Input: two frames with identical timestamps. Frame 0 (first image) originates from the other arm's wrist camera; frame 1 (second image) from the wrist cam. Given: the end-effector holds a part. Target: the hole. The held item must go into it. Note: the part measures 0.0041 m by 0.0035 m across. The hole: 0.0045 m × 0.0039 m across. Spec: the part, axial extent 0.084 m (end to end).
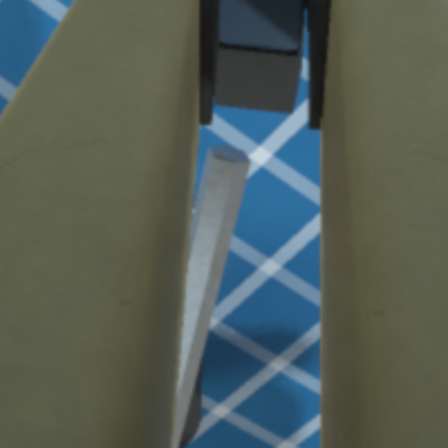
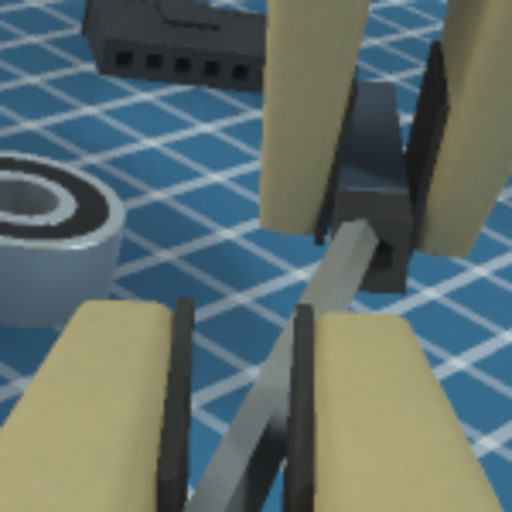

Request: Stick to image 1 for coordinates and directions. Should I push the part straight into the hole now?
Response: Not yet. Swing the part's rear end 10° to the right and 14° further from the camera, pivoting on its tip. Roll it 23° anticlockwise, as seen from its rear end. Move the part 2 mm to the right and 4 mm further from the camera. Then slide it straight in.

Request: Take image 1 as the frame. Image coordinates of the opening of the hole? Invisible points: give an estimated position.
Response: [259, 87]

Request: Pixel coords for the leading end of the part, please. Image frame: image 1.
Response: [230, 152]

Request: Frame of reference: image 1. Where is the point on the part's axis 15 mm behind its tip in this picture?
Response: [195, 294]

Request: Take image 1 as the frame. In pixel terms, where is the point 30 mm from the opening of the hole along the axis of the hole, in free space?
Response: [245, 326]

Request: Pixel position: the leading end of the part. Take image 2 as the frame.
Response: [355, 240]

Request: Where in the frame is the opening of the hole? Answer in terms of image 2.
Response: [371, 256]

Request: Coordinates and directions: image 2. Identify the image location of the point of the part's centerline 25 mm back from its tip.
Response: [322, 308]

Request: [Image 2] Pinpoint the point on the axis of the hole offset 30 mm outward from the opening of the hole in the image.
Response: [385, 437]

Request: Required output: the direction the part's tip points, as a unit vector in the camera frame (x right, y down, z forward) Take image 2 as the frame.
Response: [0.18, -0.27, 0.95]

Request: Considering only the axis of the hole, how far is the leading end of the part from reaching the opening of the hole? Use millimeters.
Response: 5 mm

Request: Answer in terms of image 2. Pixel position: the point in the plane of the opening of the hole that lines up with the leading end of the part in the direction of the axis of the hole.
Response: [354, 216]

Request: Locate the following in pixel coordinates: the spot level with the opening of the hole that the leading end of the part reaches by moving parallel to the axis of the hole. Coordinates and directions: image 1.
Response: [232, 108]

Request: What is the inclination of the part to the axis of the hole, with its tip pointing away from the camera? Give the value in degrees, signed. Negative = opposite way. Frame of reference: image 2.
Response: 16

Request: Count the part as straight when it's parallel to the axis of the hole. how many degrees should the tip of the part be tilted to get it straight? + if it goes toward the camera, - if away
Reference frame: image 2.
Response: +16°
